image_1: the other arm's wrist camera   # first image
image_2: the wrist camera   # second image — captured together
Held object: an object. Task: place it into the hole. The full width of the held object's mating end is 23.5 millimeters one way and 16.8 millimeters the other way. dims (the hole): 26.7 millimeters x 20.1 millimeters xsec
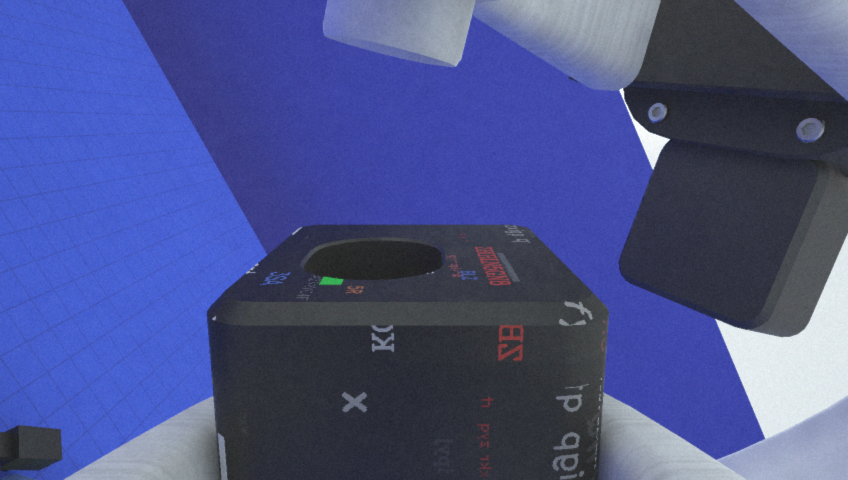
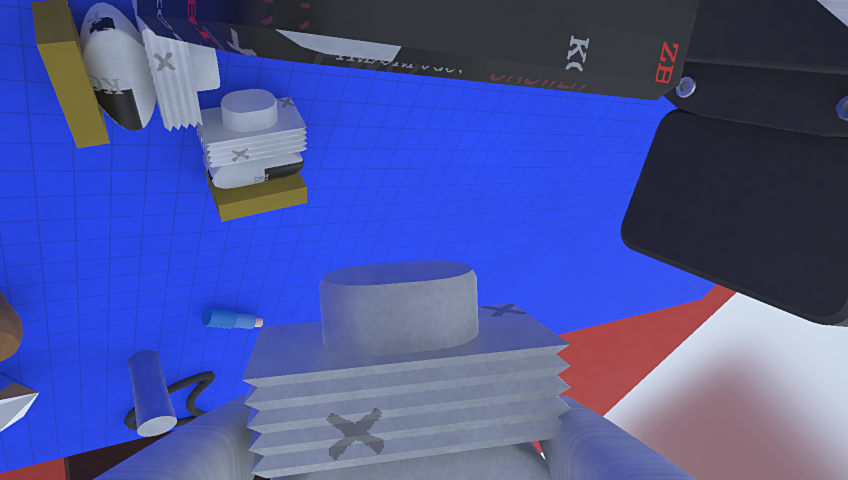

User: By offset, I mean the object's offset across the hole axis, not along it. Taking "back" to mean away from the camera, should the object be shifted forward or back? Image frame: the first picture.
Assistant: back

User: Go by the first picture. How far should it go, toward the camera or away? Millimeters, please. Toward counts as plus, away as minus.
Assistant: -3.3 mm

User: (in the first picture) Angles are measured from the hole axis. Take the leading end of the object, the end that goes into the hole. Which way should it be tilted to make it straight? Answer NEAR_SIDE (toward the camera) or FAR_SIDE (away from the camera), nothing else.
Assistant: NEAR_SIDE

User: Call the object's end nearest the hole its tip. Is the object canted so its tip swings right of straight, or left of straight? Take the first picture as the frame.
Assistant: Left

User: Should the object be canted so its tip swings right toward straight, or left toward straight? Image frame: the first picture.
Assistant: Right

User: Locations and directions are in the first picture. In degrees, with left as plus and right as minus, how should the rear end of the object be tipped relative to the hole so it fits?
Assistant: +13°

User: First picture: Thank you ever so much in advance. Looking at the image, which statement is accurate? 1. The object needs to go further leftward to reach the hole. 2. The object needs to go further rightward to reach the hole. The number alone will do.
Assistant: 1

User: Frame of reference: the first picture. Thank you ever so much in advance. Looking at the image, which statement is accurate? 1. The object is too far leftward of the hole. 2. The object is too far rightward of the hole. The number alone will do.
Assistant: 2

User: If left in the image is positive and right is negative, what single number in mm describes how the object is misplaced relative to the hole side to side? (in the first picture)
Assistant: -2.2 mm
